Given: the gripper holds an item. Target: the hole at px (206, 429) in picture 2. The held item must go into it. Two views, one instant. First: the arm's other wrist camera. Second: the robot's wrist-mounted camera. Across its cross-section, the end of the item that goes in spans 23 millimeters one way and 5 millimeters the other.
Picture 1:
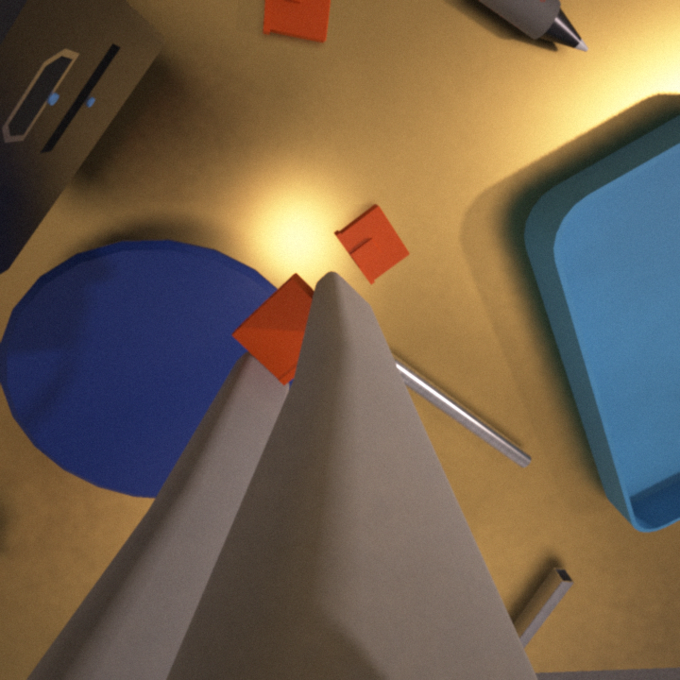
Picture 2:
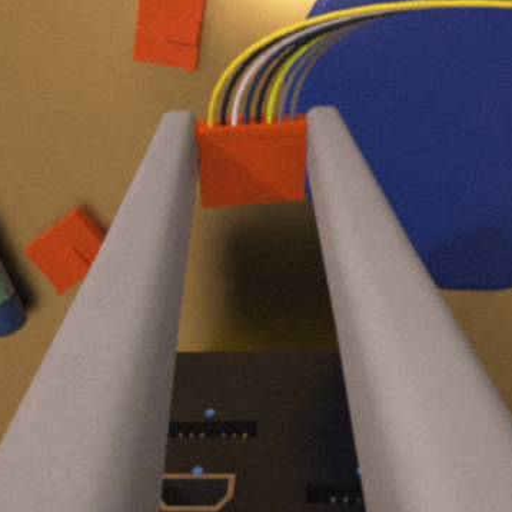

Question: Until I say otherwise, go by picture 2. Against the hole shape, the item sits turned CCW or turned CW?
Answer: CCW
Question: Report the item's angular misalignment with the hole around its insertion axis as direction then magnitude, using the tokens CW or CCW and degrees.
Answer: CCW 12
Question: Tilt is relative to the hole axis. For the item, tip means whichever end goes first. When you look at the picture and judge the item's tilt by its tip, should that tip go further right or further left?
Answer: The tip should go further right.
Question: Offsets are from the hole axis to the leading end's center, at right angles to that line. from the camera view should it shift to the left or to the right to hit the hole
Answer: to the left
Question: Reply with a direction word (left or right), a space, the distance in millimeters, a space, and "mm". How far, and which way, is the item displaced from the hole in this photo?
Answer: right 14.4 mm
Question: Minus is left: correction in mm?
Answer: -14.4 mm
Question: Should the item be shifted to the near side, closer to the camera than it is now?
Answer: Yes
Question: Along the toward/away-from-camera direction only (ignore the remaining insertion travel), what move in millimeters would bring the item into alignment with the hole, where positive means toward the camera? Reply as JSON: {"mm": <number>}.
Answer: {"mm": 7.5}
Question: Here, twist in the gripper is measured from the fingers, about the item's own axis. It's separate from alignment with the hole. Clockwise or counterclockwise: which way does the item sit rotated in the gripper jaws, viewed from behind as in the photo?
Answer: Counterclockwise
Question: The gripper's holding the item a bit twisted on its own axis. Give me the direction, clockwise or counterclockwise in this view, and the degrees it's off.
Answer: Counterclockwise, 7°
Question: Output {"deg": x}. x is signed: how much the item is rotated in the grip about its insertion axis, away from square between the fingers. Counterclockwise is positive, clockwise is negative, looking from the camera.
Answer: {"deg": 7}
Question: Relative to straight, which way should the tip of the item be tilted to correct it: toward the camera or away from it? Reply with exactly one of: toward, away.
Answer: toward
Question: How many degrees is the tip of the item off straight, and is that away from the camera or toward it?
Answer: 14°, away from the camera
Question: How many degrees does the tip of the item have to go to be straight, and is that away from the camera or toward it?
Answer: 14°, toward the camera
